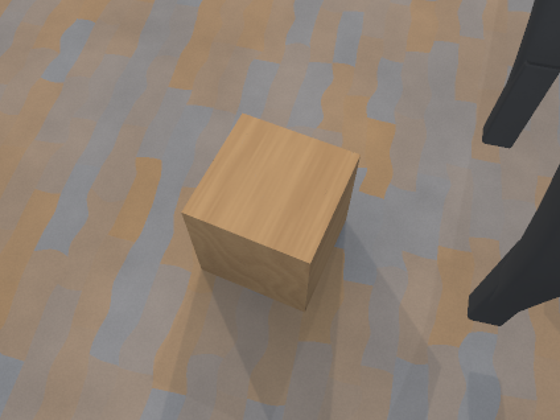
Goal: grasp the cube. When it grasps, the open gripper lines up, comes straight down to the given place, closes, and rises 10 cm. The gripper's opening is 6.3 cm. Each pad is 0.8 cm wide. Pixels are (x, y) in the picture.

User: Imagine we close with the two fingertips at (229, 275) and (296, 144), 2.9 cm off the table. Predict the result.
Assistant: It's held firmly, and lifts cleanly.
